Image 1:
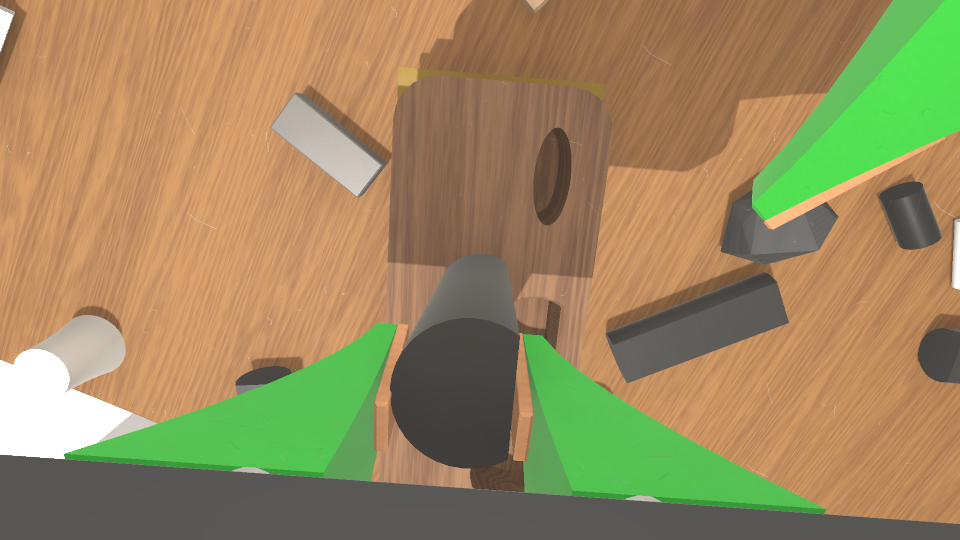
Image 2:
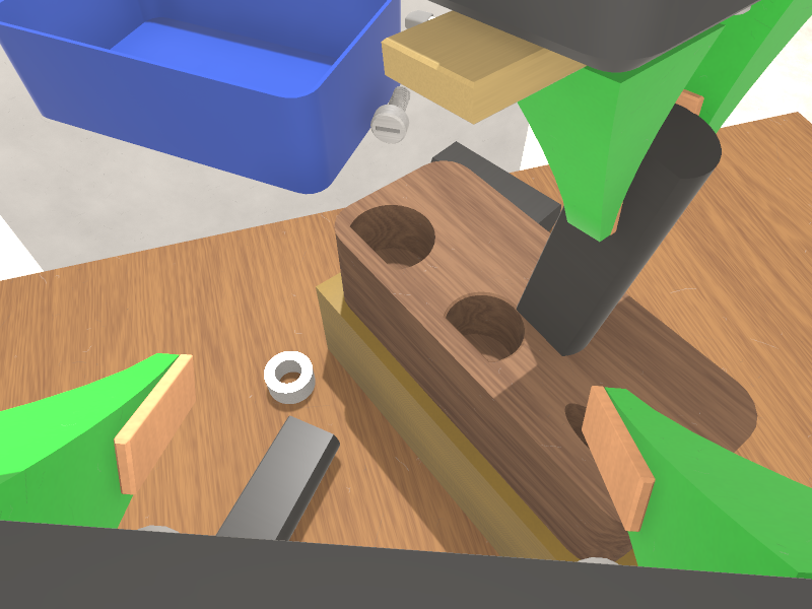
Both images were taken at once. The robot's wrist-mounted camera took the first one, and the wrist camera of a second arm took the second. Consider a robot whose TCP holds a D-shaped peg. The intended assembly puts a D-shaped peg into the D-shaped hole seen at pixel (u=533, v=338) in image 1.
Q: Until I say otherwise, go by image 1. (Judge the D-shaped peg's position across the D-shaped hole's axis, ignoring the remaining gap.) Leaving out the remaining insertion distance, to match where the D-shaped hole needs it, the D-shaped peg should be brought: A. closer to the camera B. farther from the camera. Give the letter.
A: B

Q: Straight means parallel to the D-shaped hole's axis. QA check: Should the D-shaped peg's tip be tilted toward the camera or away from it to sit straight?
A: The tip should be tilted 6° toward the camera.

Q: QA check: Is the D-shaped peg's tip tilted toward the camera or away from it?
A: The tip is tilted 6° away from the camera.

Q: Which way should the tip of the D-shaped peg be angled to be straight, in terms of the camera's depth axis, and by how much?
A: Toward the camera, 6°

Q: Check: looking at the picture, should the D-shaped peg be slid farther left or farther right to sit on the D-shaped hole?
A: Farther right

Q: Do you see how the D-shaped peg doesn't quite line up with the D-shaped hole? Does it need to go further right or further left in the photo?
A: It needs to go further right.

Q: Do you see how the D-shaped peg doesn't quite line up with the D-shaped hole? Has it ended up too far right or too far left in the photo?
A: It's ended up too far left.
